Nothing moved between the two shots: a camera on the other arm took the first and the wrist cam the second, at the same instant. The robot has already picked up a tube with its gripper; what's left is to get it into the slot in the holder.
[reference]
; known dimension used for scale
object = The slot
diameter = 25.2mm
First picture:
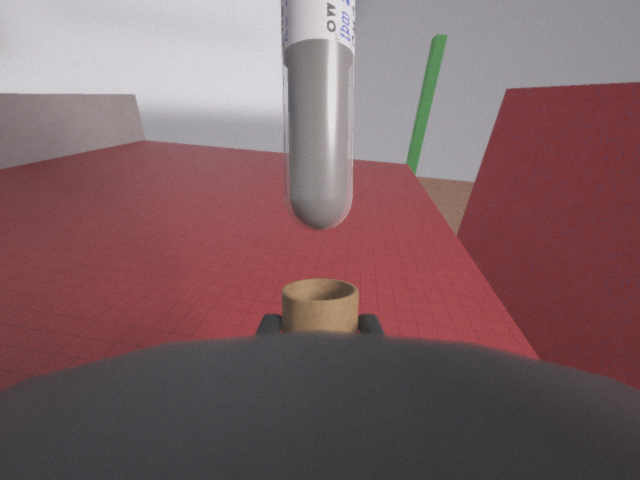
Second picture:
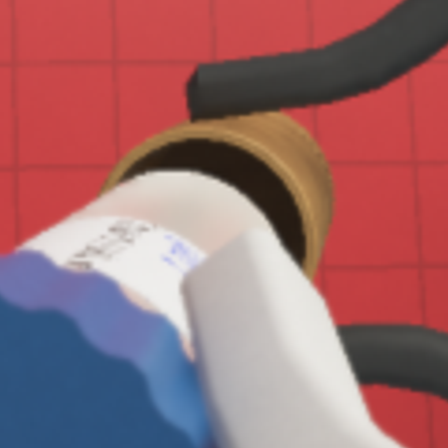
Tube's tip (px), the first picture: (318, 230)
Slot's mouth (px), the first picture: (320, 288)
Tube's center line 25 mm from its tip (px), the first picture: (318, 158)
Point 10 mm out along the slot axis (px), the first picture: (320, 261)
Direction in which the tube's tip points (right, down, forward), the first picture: [0.00, 0.99, 0.12]
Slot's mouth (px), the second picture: (201, 242)
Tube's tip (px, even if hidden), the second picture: (187, 269)
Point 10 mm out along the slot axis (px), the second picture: (192, 252)
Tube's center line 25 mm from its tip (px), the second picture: (159, 304)
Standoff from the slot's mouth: 21 mm
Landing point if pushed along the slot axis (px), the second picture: (207, 246)
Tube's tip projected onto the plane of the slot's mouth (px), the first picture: (318, 288)
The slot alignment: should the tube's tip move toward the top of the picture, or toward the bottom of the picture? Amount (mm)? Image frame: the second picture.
0 mm
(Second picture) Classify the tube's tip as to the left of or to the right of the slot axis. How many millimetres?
1 mm right
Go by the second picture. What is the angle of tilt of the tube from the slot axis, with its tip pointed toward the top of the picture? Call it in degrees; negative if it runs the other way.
0
